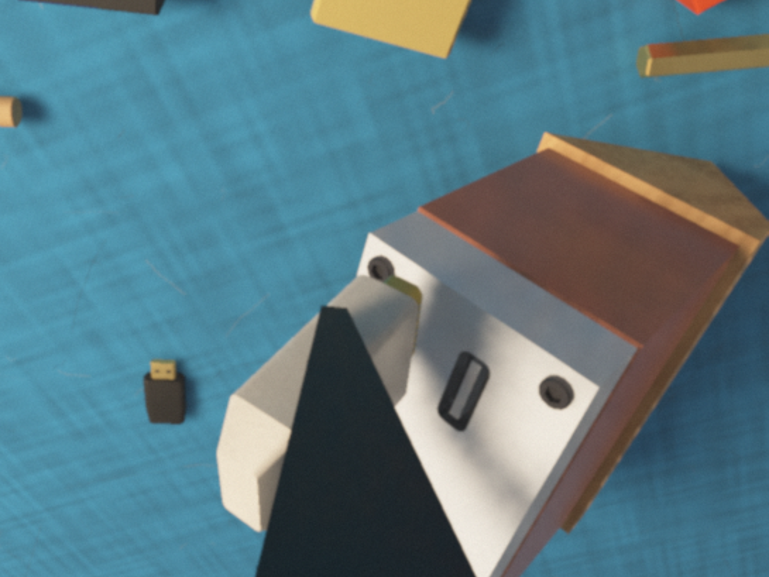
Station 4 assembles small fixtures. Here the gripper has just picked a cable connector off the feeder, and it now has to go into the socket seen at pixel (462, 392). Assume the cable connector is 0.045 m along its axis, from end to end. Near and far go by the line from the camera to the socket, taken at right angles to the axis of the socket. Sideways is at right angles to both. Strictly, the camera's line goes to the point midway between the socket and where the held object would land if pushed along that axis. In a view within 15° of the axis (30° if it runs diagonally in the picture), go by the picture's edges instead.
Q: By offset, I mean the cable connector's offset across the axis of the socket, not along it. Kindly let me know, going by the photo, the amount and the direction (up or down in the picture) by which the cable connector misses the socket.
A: Up, 18 mm
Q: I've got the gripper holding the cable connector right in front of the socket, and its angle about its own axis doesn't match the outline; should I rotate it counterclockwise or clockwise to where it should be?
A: Rotate it 5° clockwise.
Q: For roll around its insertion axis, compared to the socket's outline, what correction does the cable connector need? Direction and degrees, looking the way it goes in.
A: Clockwise 5°
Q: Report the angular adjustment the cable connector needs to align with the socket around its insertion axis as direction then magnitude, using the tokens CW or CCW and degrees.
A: CW 5
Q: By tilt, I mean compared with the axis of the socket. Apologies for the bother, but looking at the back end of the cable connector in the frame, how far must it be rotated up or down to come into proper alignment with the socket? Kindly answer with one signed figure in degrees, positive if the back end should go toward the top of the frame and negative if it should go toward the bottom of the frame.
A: +11°
